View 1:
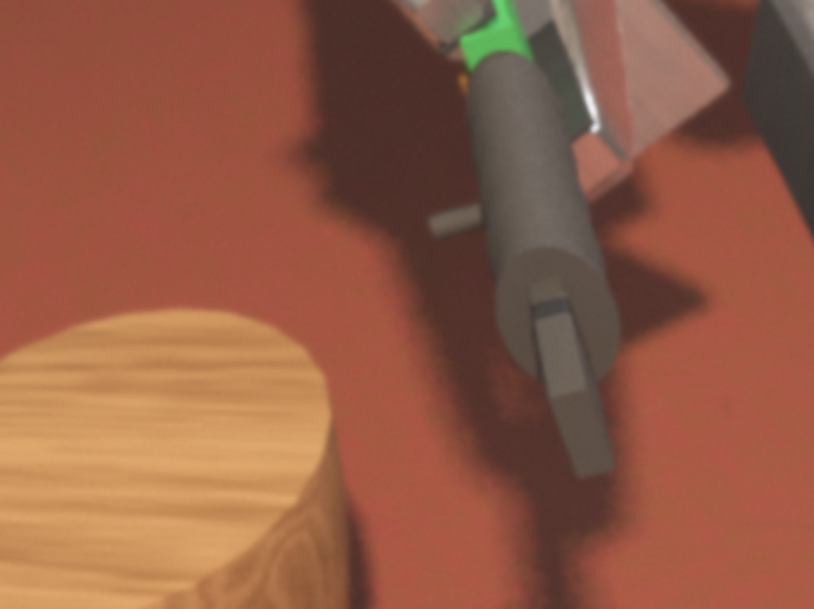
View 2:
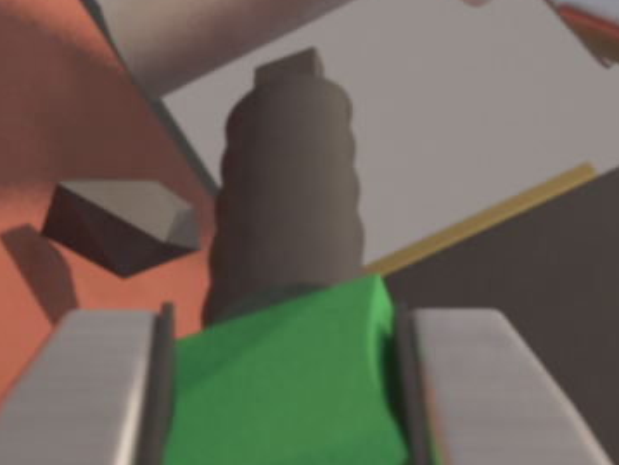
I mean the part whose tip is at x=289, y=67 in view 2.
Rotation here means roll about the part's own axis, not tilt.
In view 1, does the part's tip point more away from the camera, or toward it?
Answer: toward

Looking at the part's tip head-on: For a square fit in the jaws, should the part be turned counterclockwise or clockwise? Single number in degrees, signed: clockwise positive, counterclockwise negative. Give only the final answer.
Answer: -21

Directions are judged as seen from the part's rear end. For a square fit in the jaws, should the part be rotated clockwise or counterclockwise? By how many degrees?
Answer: 21° clockwise

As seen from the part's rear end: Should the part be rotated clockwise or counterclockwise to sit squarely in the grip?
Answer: clockwise
